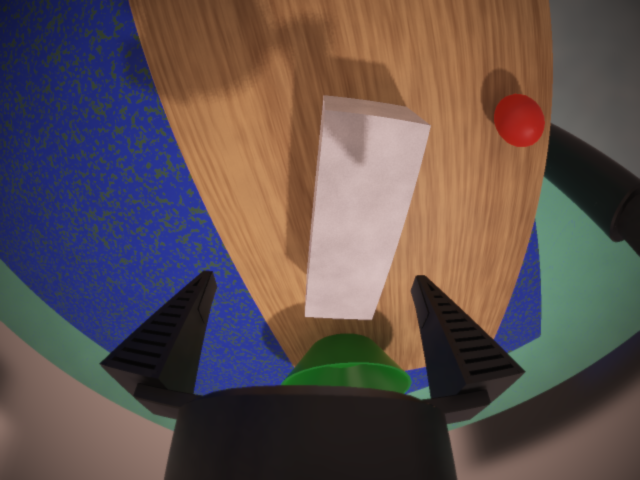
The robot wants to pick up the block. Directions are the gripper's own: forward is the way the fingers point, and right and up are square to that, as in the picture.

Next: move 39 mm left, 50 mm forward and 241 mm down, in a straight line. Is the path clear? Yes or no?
Yes

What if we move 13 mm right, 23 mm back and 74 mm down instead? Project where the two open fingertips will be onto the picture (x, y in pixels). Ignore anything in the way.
(257, 392) and (408, 391)

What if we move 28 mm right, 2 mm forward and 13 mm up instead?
(272, 257) and (472, 259)

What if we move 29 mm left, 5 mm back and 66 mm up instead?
(111, 149) and (372, 139)

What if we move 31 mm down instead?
(228, 319) and (398, 322)
